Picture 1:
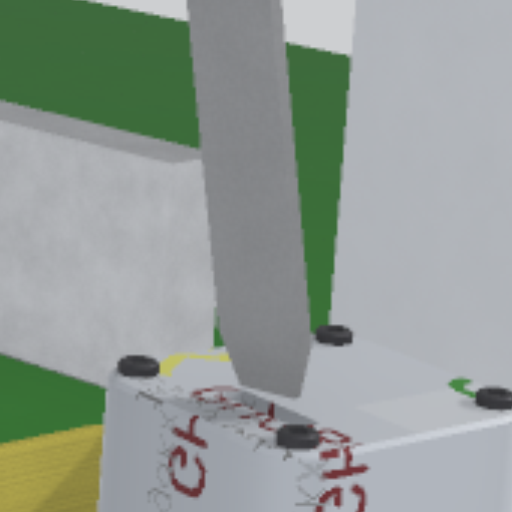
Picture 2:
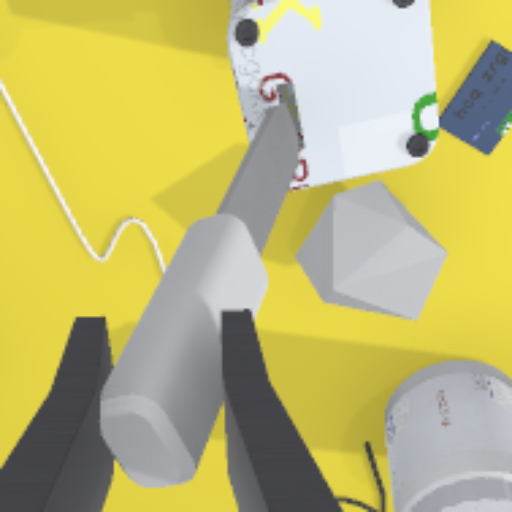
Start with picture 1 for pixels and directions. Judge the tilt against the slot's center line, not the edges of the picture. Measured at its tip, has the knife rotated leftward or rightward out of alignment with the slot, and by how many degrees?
Rightward, 9°
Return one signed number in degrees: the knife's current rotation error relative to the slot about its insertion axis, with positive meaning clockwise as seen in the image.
-11
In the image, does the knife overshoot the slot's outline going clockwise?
No.
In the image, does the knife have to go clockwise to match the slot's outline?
Yes.
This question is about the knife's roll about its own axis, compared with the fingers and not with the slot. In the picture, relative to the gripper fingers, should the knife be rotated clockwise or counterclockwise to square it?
It should be rotated clockwise.
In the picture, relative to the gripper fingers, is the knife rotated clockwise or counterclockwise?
It's rotated counterclockwise.
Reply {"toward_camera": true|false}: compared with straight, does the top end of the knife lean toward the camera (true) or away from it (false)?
{"toward_camera": true}
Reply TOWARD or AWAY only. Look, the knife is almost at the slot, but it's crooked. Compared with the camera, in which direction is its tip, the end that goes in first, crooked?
AWAY
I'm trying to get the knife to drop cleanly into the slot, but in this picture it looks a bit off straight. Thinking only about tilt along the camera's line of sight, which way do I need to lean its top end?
Away from the camera
